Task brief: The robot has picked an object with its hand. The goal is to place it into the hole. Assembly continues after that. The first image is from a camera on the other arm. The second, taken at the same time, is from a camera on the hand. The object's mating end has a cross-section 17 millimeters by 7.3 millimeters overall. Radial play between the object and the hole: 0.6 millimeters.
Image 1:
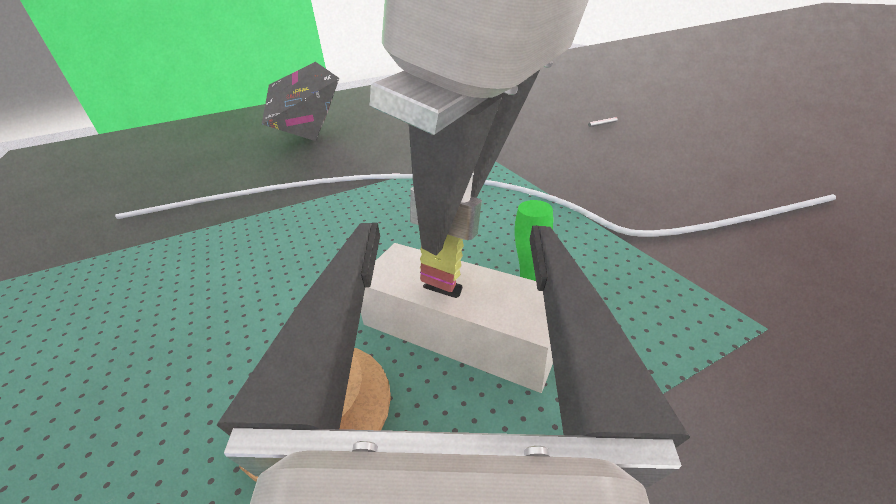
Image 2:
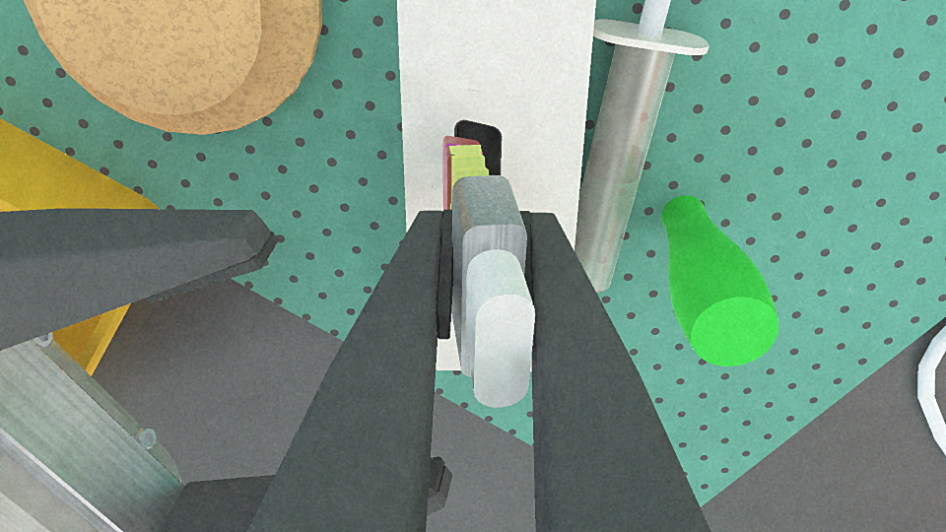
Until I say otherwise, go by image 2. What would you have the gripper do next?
Swing the object's tail end 9° left and 3° closer to the camera, pivoting on its tip. Move the object 3.4 mm right. Then push it straight in.
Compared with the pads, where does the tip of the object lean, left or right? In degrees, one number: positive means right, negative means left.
-9
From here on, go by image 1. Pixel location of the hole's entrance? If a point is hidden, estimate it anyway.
(443, 286)
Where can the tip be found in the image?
(439, 283)
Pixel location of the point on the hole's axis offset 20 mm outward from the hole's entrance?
(441, 252)
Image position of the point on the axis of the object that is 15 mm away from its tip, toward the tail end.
(441, 255)
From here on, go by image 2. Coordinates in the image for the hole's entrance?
(477, 164)
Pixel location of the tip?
(460, 171)
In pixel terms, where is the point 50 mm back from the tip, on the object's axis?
(498, 331)
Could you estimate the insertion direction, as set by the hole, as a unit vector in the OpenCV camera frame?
[0.02, -0.52, 0.85]
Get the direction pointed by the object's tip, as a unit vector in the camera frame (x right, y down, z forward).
[-0.12, -0.57, 0.81]
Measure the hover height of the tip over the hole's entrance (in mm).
4.7 mm
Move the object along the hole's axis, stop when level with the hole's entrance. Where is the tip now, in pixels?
(461, 162)
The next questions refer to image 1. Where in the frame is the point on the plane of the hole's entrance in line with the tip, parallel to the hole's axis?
(439, 290)
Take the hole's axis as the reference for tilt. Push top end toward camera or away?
toward
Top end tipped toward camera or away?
away
